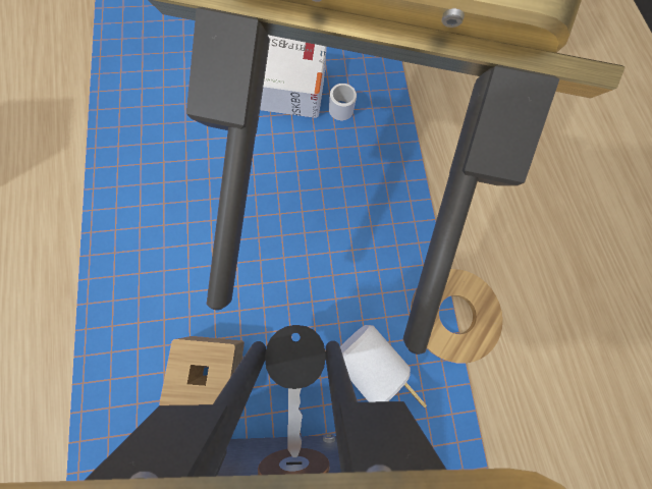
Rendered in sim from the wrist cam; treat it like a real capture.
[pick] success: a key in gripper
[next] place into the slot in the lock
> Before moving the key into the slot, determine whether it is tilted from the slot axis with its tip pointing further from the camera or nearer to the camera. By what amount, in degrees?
0 deg
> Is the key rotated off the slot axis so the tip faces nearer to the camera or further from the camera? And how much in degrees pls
0 deg
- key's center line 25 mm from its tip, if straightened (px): (295, 391)
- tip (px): (295, 456)
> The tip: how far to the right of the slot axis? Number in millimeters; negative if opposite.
0
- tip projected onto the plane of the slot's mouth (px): (295, 459)
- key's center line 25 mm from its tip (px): (295, 391)
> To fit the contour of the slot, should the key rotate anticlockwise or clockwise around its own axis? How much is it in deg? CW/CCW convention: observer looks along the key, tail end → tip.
Can't tell exactly from this view: probably between 18 deg clockwise and 15 deg anticlockwise. A closer look or another angle would help.
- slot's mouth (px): (294, 463)
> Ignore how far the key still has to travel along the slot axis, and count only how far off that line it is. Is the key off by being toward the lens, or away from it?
Away from the lens, 3 mm.
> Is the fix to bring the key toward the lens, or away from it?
Toward the lens, 3 mm.
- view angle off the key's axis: 67 deg
